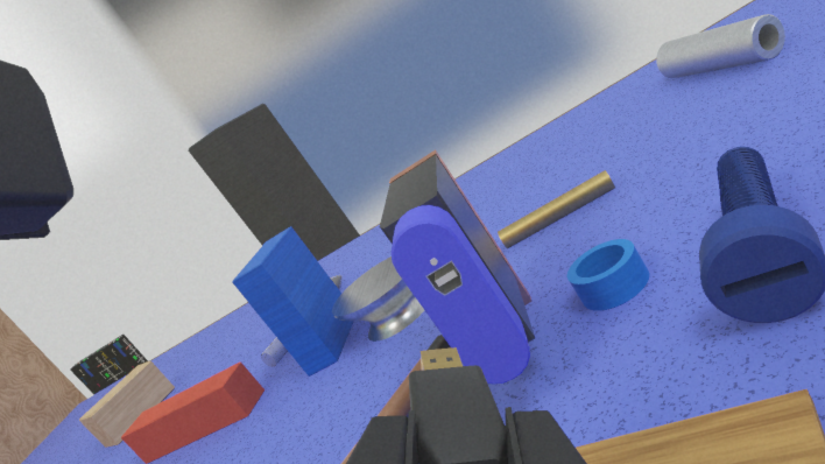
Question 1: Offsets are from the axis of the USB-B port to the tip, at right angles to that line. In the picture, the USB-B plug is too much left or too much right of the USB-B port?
Too much left
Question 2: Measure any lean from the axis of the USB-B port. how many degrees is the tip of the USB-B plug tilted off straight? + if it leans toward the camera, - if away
-4°
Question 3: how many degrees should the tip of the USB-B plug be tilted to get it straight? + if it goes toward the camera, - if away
+4°
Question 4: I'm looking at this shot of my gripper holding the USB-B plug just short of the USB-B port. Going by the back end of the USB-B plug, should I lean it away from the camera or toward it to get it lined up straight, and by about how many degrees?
Away from the camera, 4°
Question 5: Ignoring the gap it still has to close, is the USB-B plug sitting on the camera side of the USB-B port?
No
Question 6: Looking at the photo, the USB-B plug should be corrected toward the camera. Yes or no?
Yes
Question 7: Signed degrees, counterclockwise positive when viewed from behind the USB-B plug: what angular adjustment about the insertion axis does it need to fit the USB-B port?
+30
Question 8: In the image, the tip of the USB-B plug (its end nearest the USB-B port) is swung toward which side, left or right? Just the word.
left
